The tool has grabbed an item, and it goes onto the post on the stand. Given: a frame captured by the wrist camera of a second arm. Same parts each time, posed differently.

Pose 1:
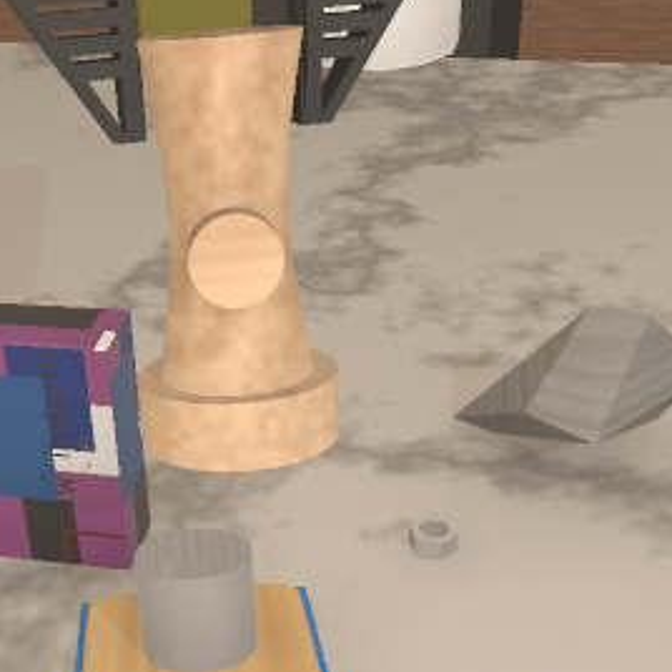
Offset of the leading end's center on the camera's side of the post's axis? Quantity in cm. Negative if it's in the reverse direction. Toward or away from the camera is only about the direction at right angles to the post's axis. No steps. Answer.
1.14
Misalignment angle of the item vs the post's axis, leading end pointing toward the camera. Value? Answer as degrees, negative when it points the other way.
0
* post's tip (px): [193, 552]

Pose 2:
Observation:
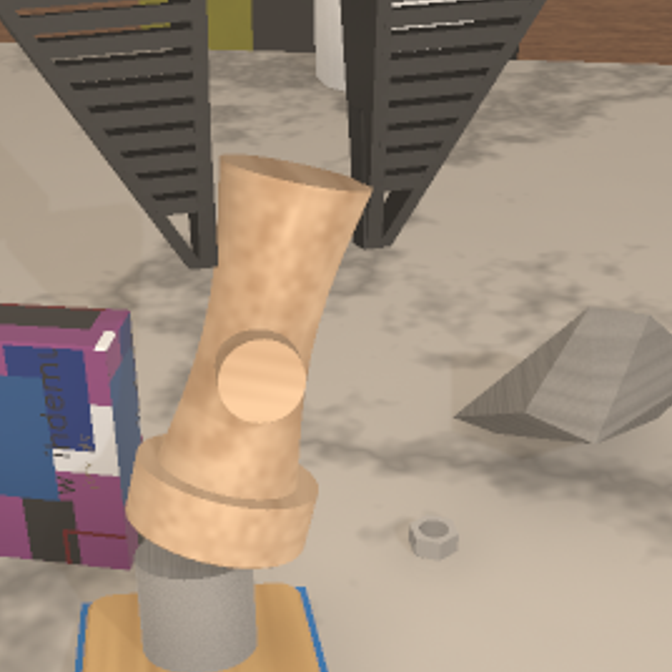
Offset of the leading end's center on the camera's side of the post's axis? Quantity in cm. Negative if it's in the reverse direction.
0.25
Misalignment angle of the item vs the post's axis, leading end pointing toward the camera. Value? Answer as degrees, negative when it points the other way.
0
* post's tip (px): [193, 552]

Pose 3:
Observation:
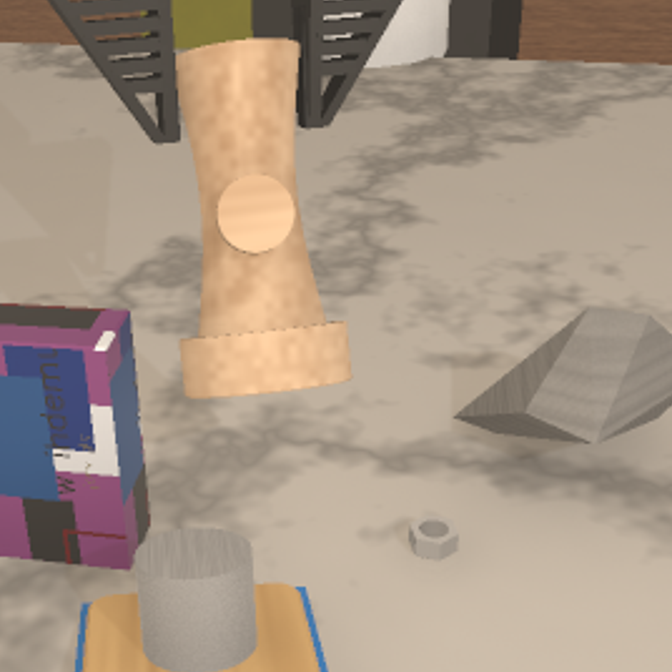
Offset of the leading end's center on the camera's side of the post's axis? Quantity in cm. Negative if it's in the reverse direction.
-2.81
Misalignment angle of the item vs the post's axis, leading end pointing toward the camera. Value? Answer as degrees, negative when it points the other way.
15
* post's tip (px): [193, 552]

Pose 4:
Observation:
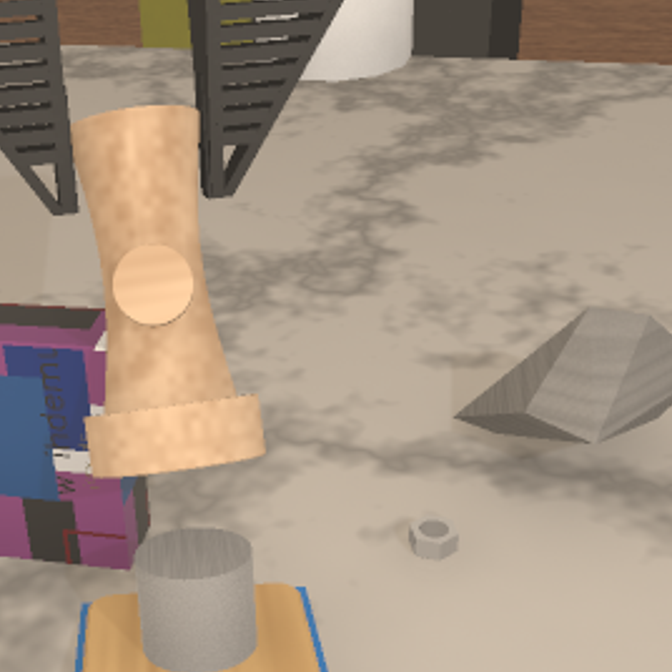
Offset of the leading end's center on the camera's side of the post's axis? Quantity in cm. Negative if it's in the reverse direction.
-1.05
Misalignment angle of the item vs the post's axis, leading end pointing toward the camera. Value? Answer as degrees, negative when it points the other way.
18
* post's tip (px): [193, 552]

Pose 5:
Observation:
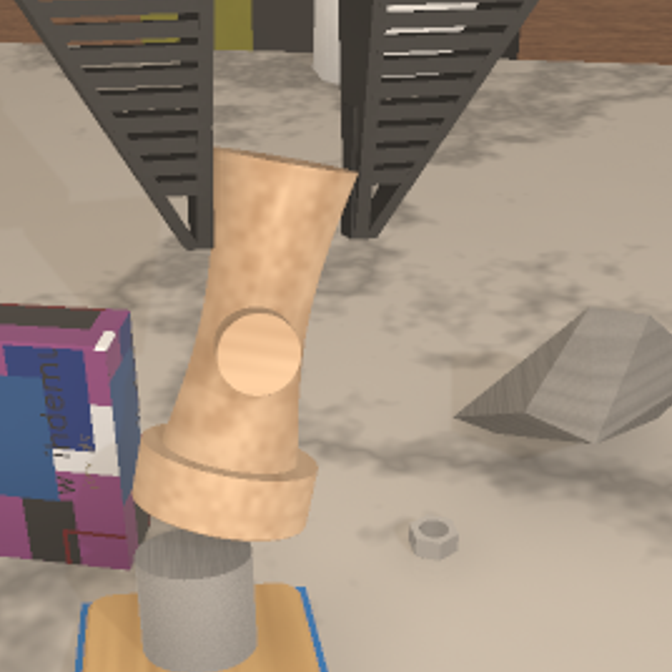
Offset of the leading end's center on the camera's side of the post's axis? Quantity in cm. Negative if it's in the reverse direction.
-0.57
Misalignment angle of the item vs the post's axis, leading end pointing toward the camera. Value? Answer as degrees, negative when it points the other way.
4
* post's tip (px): [193, 552]

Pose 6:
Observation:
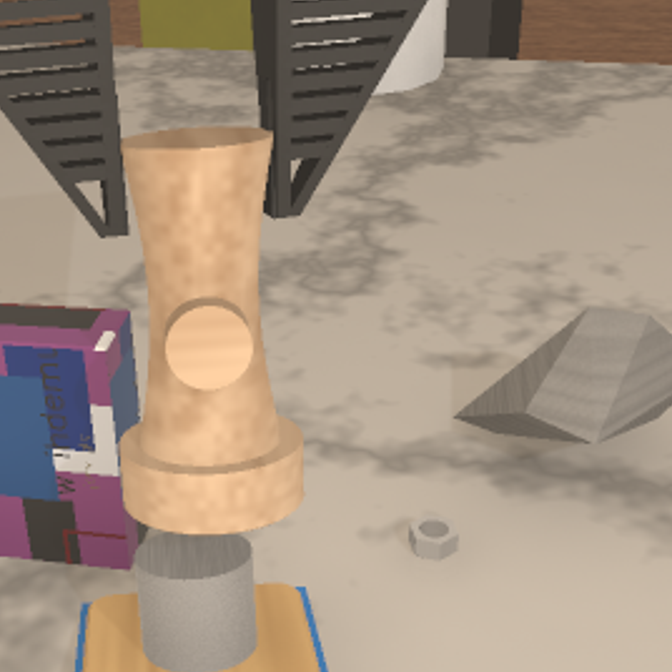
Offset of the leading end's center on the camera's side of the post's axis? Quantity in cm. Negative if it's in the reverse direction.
-0.17
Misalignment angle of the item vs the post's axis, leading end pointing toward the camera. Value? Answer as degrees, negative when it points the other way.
-1
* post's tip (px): [193, 552]

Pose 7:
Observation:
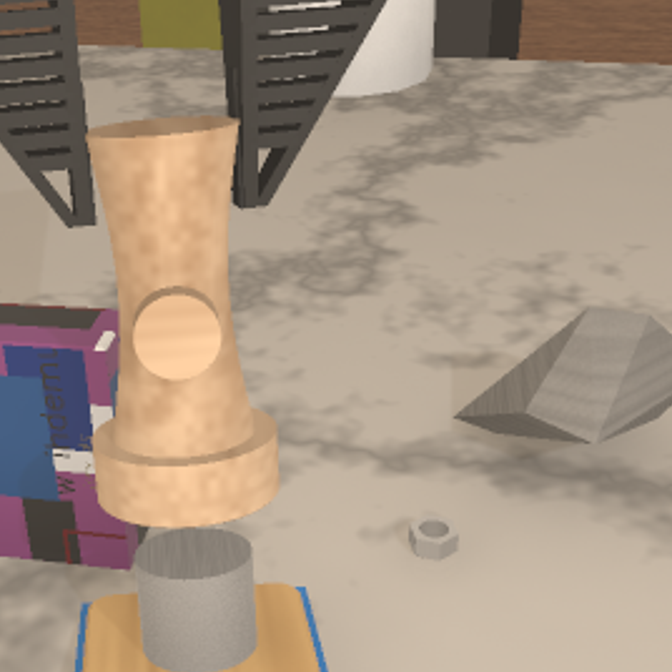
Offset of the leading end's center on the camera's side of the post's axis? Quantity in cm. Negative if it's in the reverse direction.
0.00
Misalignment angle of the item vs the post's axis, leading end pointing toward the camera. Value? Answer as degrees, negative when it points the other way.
0
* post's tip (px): [193, 552]

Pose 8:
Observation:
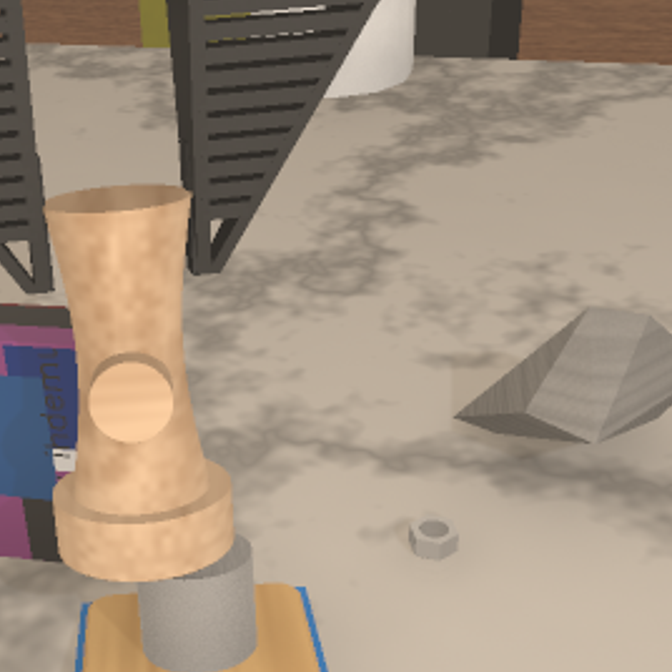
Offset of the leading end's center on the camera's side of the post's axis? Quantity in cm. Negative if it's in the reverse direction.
-0.40
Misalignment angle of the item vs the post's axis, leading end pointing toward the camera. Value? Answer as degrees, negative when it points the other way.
0
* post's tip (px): [193, 552]
